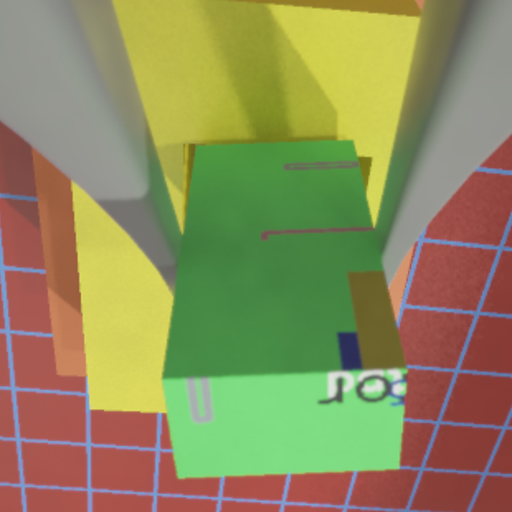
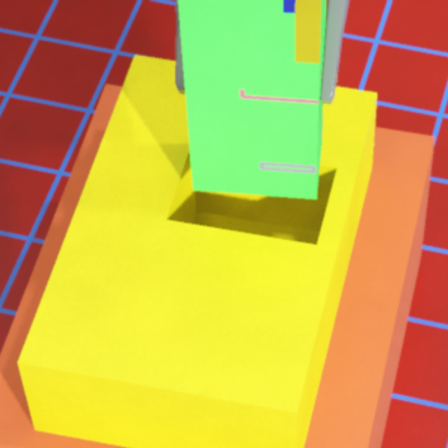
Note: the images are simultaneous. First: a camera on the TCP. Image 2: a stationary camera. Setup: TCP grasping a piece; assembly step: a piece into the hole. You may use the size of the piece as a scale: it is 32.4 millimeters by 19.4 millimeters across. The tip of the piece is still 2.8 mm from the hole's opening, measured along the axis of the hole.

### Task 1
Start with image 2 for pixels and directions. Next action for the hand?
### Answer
Roll the piece 7° clockwise, as seen from its back end. Move the piece 6.8 mm closer to the camera. Then push it straight in.
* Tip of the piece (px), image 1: (276, 184)
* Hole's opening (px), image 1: (273, 206)
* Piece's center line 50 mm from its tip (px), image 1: (282, 329)
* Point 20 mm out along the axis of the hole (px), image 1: (275, 255)
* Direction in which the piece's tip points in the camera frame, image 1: [-0.03, -0.60, 0.80]
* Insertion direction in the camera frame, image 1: [-0.03, -0.60, 0.80]
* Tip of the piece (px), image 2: (258, 167)
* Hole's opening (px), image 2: (252, 193)
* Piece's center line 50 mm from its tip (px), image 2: (255, 25)
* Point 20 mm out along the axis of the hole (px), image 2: (251, 141)
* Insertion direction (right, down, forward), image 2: [-0.01, 0.56, 0.83]
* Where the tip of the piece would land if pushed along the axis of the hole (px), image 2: (258, 174)
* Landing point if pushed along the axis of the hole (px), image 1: (276, 178)
